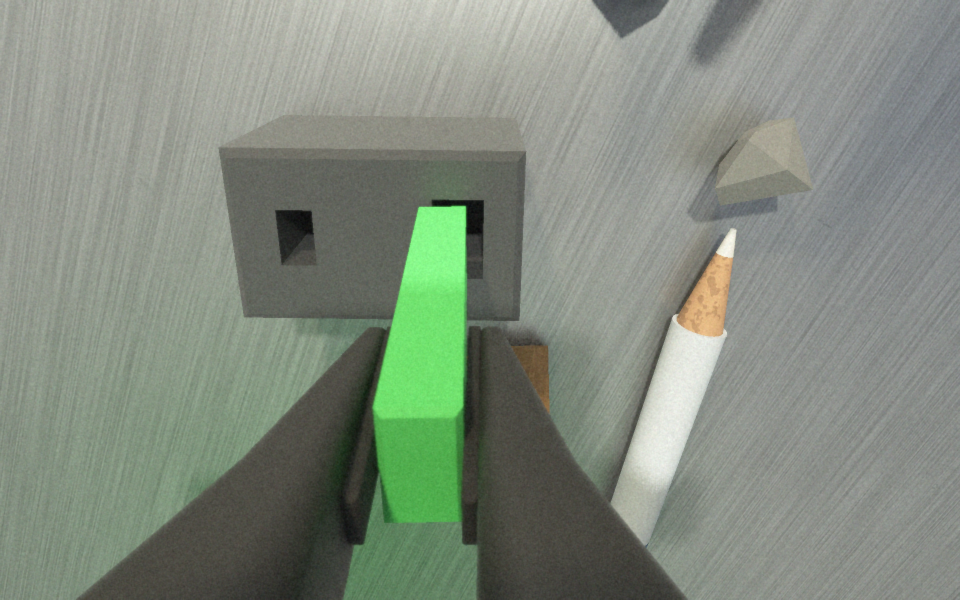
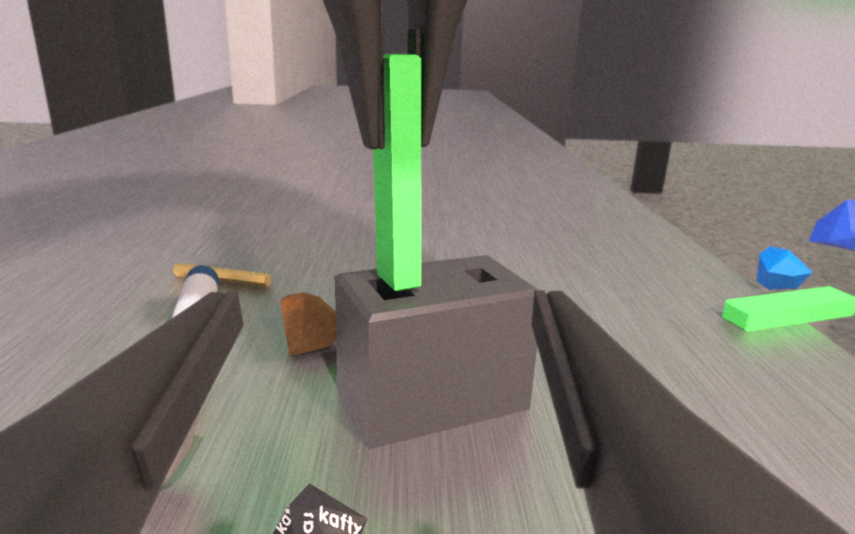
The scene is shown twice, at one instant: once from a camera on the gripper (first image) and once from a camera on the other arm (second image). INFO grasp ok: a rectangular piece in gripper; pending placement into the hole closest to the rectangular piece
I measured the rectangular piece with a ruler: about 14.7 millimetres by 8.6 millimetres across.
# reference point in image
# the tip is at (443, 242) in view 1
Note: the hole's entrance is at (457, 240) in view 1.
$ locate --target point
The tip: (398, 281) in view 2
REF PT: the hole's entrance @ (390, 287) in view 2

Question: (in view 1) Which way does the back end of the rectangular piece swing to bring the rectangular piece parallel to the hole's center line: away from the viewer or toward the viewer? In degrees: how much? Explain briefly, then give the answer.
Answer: If it were straight, the rectangular piece would be seen about 19° from end-on
It's seen about 21° from end-on
Its back end leans 21 - 19 = 2° away from the viewer, so its tip points toward the viewer
So: 2 degrees toward
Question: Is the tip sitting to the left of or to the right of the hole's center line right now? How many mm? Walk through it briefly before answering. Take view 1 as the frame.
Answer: Tip at (443, 242), hole at (457, 240)
Gap along the axis ≈ 1.6 mm
Pushed straight in, it lands at (444, 240)
Its miss has a component of 13.5 px to the left
Scale that way ≈ 5.19 px/mm
Offset = 13.5 / 5.19 = 2.6 mm
So: 2.6 mm left
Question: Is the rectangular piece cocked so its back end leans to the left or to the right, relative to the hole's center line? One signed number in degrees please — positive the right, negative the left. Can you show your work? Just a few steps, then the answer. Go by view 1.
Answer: Tip at (443, 242)
50 mm back along its center line: (429, 387)
If it were straight, that would be at (419, 376)
The difference has a component of 11.5 px to the right
At about 8.31 px/mm, that's 11.5 / 8.31 = 1.4 mm
Its back end leans asin(1.4 / 50) = 2° that way, so its tip points to the left
So: 2
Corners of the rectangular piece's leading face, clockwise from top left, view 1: (423, 209), (461, 209), (463, 274), (426, 274)
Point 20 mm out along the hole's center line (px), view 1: (453, 278)
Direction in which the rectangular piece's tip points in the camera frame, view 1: [-0.02, -0.43, 0.90]
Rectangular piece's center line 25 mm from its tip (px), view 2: (397, 202)
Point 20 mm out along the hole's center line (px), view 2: (391, 225)
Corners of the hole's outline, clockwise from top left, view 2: (366, 280), (396, 276), (415, 295), (384, 300)
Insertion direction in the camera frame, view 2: [-0.03, 0.93, 0.37]
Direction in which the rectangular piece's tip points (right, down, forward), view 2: [0.00, 0.94, 0.35]
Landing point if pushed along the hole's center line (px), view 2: (398, 286)
